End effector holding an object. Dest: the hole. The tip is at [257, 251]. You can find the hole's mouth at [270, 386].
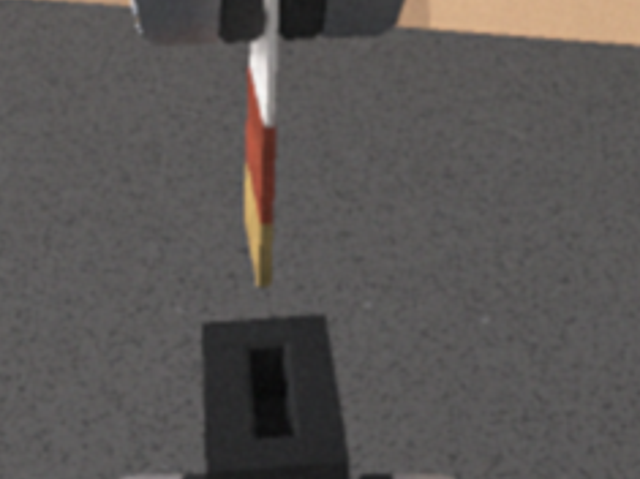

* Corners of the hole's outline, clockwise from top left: [248, 344], [283, 342], [294, 432], [255, 435]
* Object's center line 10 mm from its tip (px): [262, 95]
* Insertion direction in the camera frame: [-0.01, 0.90, 0.43]
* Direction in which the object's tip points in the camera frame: [-0.07, 0.89, 0.45]
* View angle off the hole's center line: 54°
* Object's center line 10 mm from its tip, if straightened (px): [251, 93]
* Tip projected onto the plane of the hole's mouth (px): [261, 346]
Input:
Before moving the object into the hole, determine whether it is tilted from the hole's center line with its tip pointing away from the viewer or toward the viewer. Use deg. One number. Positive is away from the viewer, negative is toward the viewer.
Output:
1
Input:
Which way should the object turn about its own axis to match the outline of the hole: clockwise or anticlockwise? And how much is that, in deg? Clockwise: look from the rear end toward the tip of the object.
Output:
3° clockwise
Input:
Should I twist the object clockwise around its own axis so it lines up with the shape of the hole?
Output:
Yes
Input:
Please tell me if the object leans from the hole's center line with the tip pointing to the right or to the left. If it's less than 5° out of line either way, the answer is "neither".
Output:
neither
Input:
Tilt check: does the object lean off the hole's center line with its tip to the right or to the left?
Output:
Left
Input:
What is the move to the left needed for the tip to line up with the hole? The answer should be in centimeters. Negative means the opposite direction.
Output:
-0.04
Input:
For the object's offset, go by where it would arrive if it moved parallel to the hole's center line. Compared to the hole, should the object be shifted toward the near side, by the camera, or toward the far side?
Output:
Toward the near side, 4.1 mm.
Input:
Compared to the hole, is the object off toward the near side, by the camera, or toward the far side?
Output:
Toward the far side, 4.1 mm.
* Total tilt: 4°
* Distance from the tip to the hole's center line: 0.41 cm
